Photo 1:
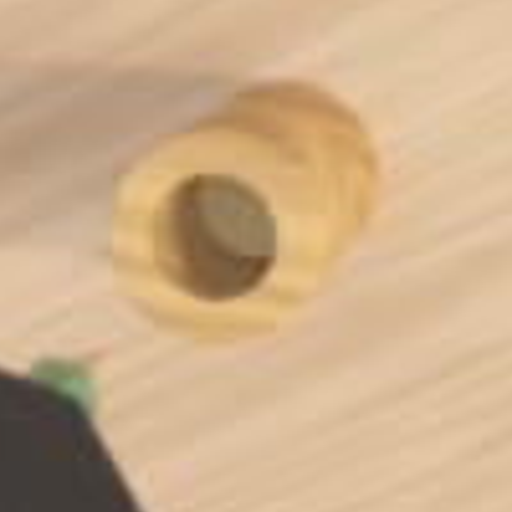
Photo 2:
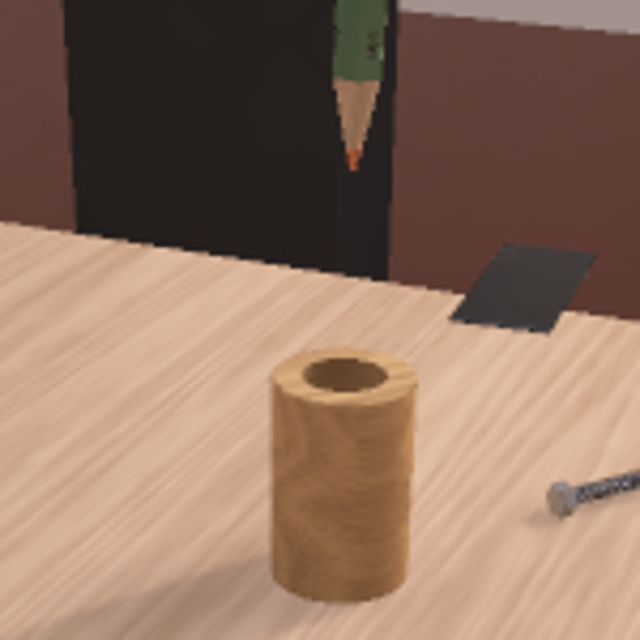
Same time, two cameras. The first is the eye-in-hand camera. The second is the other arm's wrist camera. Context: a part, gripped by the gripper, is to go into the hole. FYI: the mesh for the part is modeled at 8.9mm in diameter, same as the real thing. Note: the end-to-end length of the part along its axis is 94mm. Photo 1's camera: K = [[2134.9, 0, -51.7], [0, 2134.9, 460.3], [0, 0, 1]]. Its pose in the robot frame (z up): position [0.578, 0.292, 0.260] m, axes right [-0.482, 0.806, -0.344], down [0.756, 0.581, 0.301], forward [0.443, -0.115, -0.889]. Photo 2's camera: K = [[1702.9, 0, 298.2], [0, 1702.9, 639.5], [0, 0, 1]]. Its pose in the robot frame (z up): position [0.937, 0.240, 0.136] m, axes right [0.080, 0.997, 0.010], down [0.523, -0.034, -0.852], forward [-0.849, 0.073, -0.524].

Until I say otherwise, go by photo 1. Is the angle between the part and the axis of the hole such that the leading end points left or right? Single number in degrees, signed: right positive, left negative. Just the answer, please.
-2
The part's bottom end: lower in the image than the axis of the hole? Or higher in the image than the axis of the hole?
Lower
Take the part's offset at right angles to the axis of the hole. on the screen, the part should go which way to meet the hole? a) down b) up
b
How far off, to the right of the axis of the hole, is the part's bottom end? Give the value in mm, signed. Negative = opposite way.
-2.8
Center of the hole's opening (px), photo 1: (213, 238)
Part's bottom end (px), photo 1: (98, 355)
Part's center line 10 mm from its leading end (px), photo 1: (72, 383)
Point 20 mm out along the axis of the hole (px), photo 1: (170, 276)
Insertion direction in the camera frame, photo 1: [0.34, -0.30, 0.89]
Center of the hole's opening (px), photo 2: (344, 374)
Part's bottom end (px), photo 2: (352, 170)
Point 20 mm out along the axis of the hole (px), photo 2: (347, 266)
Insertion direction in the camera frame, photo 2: [-0.01, 0.85, 0.52]
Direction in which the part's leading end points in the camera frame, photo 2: [-0.04, 0.85, 0.52]
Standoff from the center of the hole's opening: 38.2 mm
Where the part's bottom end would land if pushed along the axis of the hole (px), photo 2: (346, 386)
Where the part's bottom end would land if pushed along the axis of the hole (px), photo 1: (188, 273)
